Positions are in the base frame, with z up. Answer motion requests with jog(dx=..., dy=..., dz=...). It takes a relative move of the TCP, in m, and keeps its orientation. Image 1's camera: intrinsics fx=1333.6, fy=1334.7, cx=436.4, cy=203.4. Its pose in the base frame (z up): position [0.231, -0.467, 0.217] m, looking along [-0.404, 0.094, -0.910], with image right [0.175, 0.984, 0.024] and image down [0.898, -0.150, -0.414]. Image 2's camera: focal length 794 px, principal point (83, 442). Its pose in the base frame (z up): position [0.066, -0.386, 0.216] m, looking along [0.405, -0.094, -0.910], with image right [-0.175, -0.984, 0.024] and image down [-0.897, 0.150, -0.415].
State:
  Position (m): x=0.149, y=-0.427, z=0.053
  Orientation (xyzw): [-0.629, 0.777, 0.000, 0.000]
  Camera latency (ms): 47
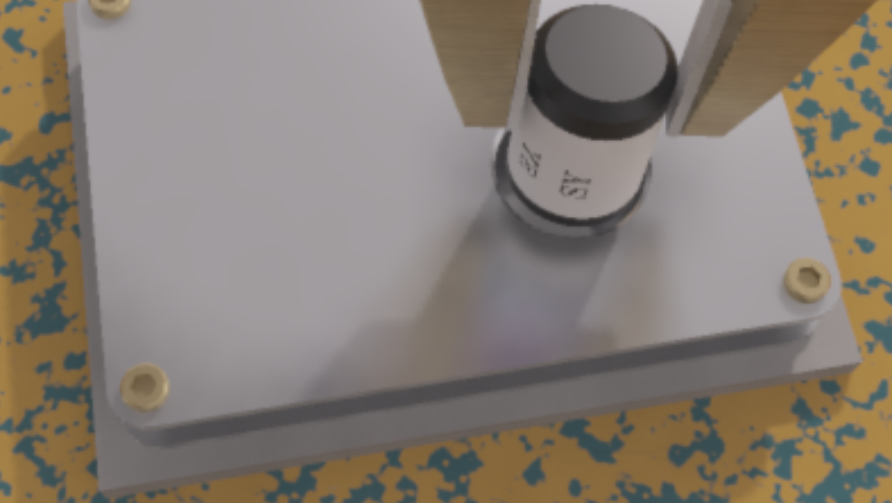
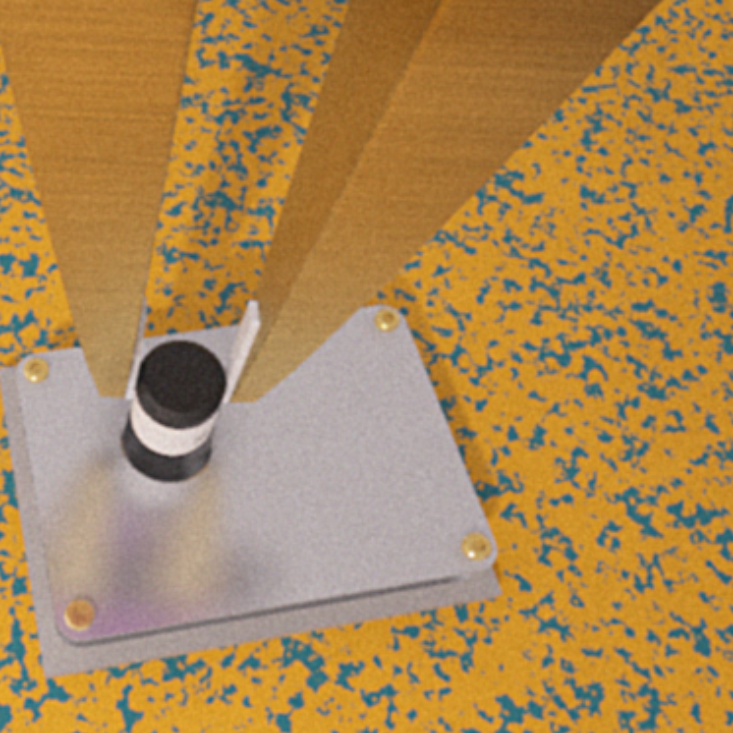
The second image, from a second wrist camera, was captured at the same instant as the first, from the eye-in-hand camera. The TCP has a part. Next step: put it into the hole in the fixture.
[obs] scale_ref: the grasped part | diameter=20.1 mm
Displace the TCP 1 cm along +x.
jog(dx=0.010, dy=0.000, dz=0.000)
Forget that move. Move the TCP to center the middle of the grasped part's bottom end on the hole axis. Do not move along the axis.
jog(dx=-0.003, dy=0.001, dz=0.000)
